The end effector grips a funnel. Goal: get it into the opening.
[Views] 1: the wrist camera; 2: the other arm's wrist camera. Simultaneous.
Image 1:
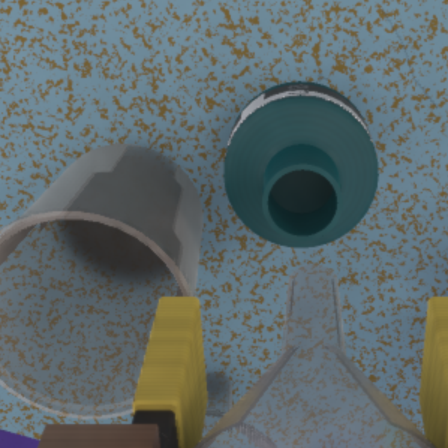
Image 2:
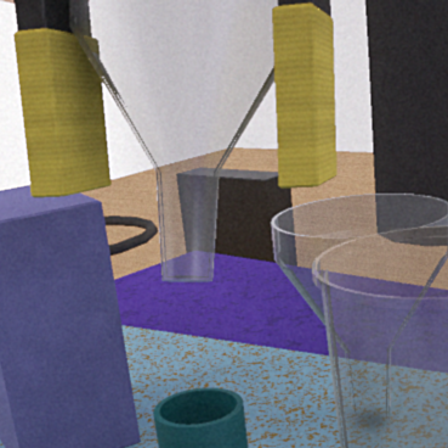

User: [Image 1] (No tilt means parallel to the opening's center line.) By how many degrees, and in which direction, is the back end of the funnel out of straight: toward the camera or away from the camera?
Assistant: 20.5°, away from the camera

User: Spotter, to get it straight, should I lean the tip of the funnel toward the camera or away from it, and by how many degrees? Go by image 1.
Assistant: Away from the camera, 20.5°

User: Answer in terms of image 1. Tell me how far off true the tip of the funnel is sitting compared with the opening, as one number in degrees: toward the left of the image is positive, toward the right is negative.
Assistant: -2.2°

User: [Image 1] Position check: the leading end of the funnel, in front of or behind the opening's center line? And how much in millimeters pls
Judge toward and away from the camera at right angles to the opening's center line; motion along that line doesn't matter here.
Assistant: behind, 9.0 mm

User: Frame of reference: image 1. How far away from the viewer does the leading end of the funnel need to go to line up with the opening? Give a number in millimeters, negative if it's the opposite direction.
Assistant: -9.0

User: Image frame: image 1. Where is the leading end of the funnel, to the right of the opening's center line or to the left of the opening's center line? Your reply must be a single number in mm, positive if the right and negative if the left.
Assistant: 1.3

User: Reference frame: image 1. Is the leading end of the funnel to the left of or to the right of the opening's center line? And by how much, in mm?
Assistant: right, 1.3 mm
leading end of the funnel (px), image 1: (313, 282)
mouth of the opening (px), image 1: (302, 203)
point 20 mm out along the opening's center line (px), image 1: (304, 235)
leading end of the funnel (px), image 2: (187, 280)
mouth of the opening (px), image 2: (198, 406)
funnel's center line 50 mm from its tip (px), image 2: (187, 37)
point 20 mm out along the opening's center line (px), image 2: (186, 316)
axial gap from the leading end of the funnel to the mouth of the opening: 24.6 mm
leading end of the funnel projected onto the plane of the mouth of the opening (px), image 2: (201, 388)
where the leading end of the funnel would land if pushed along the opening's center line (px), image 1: (310, 239)

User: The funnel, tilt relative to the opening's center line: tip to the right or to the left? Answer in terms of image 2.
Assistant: left

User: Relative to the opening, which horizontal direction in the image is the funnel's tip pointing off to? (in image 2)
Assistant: Left
